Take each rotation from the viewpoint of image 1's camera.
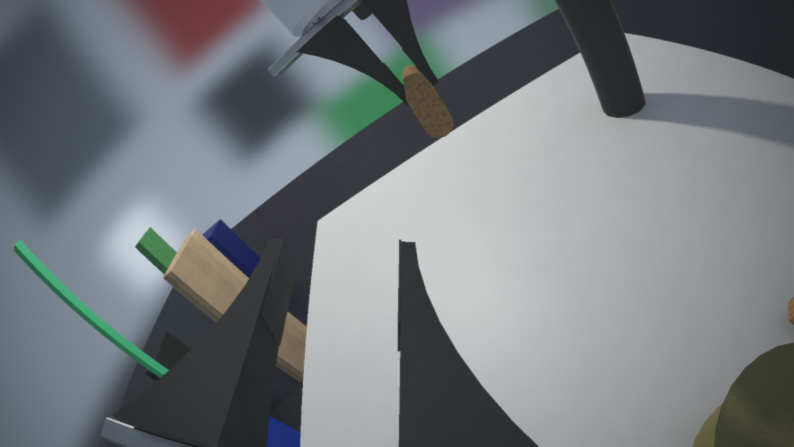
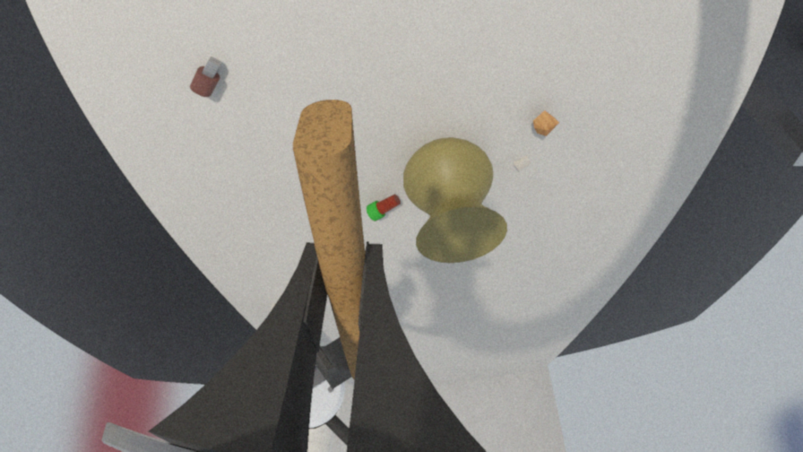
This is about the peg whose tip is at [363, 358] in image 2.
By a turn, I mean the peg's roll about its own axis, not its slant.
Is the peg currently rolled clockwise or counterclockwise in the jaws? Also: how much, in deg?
clockwise, 6.5°
